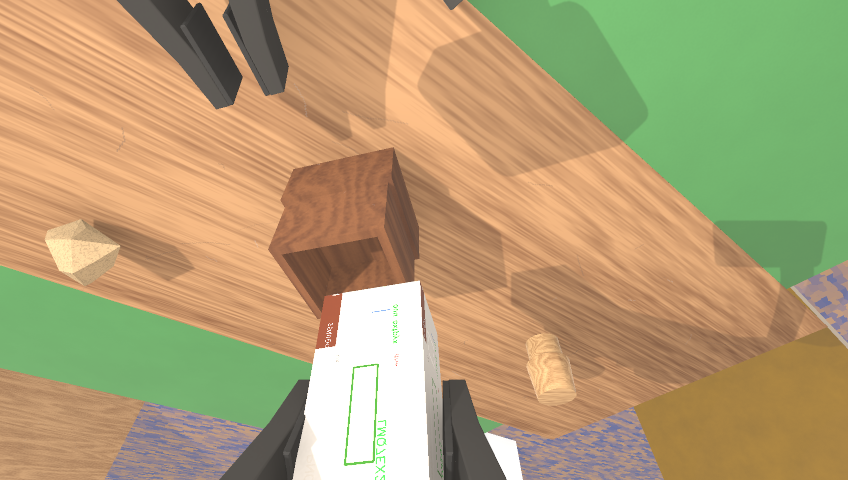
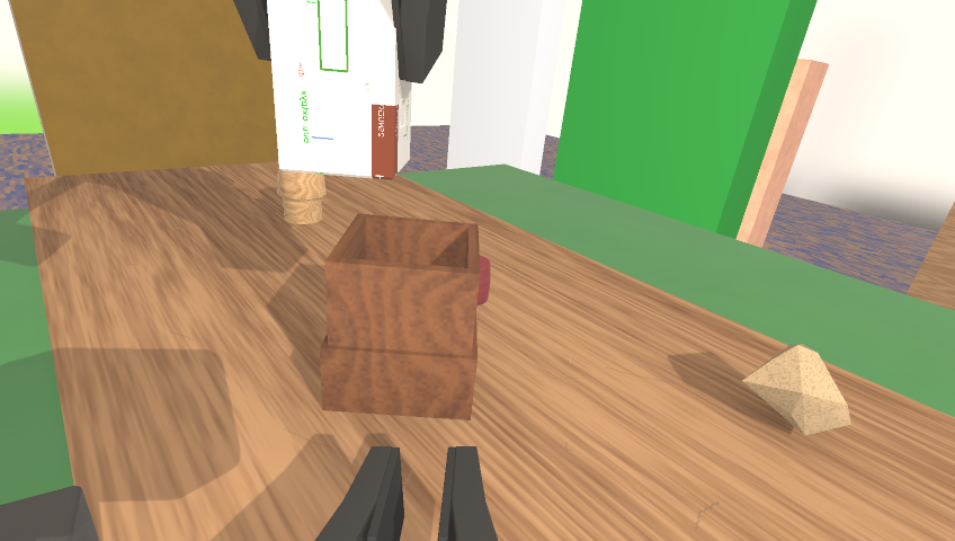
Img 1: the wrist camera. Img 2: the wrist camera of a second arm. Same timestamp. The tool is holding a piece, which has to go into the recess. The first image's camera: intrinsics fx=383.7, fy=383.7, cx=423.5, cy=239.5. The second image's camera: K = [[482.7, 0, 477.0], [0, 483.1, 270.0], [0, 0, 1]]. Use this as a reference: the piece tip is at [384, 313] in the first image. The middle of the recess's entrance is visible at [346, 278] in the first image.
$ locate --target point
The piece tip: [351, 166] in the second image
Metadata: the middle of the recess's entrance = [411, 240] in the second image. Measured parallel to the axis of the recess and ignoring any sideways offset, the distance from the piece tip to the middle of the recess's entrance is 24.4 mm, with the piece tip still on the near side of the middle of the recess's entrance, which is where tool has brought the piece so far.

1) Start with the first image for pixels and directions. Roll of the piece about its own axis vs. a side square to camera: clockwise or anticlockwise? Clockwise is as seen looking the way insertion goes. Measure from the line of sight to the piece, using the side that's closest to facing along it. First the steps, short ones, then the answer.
Across its tip, its midline runs from [343, 320] to [426, 307]
Square to the camera, that would run from [341, 313] to [427, 314]
So it's rolled about 16° anticlockwise
Final answer: Anticlockwise
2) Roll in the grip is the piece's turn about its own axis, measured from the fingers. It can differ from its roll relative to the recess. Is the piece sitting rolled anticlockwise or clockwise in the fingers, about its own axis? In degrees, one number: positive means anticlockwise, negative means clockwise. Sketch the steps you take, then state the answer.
Across its tip, its midline runs from [343, 320] to [426, 307]
Square in the fingers, that would run from [341, 315] to [427, 311]
So it's rolled about 10° anticlockwise
Final answer: 10
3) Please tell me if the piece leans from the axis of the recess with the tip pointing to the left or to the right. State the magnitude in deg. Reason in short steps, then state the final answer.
Tip at [384, 313]
30 mm back along its center line: [381, 399]
If it were straight, that would be at [379, 398]
The difference has a component of 3.1 px to the right
At about 3.42 px/mm, that's 3.1 / 3.42 = 0.9 mm
Its back end leans asin(0.9 / 30) = 2° that way, so its tip points to the left
Final answer: Left, 2°
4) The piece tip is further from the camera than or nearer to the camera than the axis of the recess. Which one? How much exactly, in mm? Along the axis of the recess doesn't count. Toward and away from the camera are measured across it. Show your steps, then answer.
The first image: tip at [384, 313], recess at [346, 278]
The second image: tip at [351, 166], recess at [411, 240]
Let g be the gap along the axis, d the offset away from the first image's camera, and s the offset to the right in the first image
s ≈ 15.7 mm
In the first image it looks 10.2 mm out along the axis: 0.76 g + 0.65 d - 0.04 s = 10.2
In the second image it looks 21.7 mm out along the axis: 0.93 g + 0.32 d + 0.17 s = 21.7
Solving: g = 24.6 mm, d = -12.2 mm
Final answer: Nearer, 12.2 mm
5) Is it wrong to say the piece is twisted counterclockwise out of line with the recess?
Yes
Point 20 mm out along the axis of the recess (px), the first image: [339, 319]
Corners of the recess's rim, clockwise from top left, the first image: [281, 254], [377, 236], [404, 299], [321, 313]
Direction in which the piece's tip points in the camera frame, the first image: [-0.04, -0.70, 0.71]
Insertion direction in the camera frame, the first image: [-0.02, -0.68, 0.73]
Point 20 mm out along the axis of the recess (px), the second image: [414, 182]
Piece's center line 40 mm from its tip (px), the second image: [348, 20]
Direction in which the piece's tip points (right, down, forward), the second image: [-0.08, 0.92, 0.38]
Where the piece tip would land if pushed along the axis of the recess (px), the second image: [351, 240]
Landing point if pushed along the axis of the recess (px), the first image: [388, 263]
